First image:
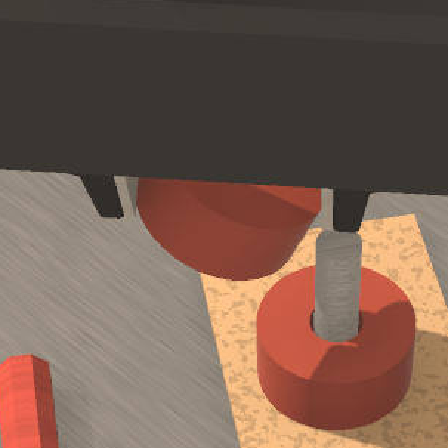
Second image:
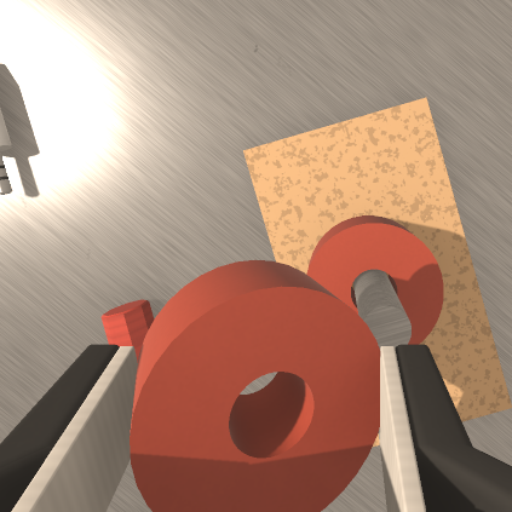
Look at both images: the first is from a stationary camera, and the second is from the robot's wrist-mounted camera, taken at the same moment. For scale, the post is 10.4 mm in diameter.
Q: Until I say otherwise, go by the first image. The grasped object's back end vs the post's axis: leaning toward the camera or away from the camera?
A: Toward
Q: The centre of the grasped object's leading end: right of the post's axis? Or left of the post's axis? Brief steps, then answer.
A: Leading end at [217, 211], post at [339, 242]
Gap along the axis ≈ 9.3 mm
Pushed straight on, it lands at [218, 241]
Its miss has a component of 120.5 px left
Scale that way ≈ 4.49 px/mm
Offset = 120.5 / 4.49 = 26.8 mm
=> Left
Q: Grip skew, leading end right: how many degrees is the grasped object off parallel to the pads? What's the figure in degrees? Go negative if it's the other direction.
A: -23
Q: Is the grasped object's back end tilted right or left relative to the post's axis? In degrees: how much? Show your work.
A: Leading end at [217, 211]
10 mm back along its center line: [233, 182]
If it were straight, that would be at [215, 177]
The difference has a component of 17.9 px right
At about 4.69 px/mm, that's 17.9 / 4.69 = 3.8 mm
Its back end leans asin(3.8 / 10) = 22° that way, so its leading end points left
=> Right, 22°
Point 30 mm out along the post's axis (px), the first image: [342, 141]
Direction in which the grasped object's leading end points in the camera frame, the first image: [-0.39, 0.51, 0.77]
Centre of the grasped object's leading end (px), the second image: [248, 360]
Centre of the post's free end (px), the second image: [386, 330]
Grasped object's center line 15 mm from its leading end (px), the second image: [268, 404]
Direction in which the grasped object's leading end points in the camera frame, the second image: [-0.38, -0.05, 0.92]
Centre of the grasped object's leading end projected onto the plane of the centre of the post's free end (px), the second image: [257, 339]
